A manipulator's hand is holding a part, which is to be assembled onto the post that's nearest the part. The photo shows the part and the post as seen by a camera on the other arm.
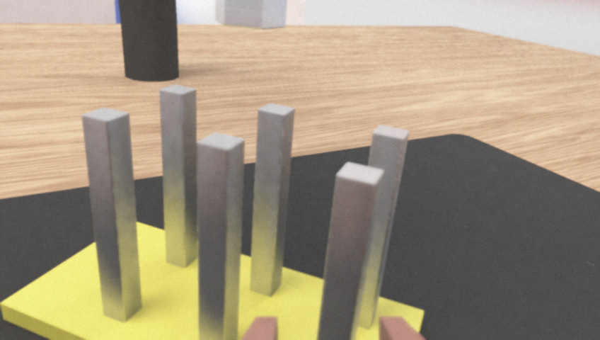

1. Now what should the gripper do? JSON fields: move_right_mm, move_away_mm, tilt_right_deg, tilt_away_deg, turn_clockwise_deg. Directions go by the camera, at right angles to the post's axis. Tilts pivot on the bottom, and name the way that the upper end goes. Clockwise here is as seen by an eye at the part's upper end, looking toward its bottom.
{"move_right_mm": 9.6, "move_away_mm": 0.2, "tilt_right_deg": 0, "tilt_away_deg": 0, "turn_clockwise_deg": 15}
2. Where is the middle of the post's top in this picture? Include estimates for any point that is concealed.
(276, 108)
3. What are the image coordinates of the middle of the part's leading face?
(250, 24)
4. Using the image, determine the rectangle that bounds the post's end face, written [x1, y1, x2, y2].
[257, 103, 295, 115]
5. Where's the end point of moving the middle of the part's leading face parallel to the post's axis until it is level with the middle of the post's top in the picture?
(247, 107)
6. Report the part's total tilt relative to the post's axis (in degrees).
0
